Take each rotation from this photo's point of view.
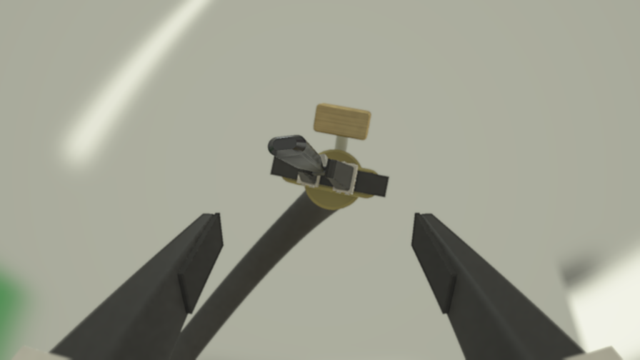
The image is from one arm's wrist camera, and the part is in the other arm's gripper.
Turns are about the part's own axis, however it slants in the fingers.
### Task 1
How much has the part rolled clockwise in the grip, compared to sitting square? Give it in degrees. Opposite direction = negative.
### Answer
-16.4
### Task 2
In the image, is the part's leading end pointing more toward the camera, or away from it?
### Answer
toward
